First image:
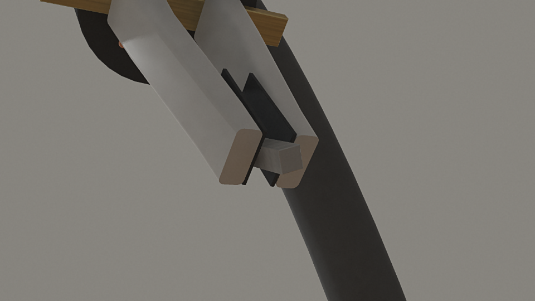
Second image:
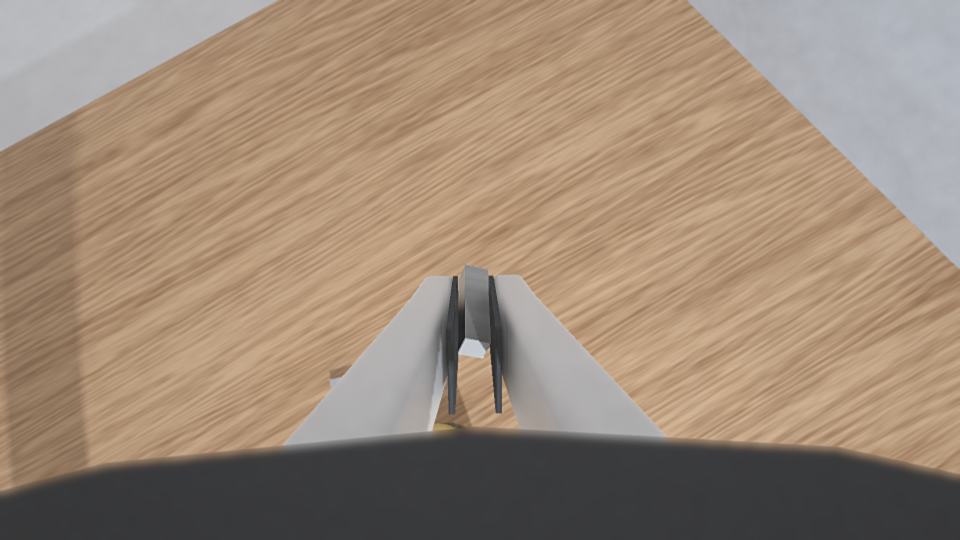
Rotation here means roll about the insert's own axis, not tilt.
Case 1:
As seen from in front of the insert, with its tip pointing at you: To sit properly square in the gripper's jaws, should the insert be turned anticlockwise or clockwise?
Clockwise
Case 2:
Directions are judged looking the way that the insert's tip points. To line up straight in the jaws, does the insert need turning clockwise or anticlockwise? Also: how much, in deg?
Anticlockwise, 19 deg
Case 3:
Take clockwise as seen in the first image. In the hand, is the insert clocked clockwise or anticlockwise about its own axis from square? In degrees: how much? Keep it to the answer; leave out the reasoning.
Anticlockwise, 19 deg
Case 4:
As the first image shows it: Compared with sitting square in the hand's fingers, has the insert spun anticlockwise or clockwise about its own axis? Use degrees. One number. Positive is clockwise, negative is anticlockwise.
-19
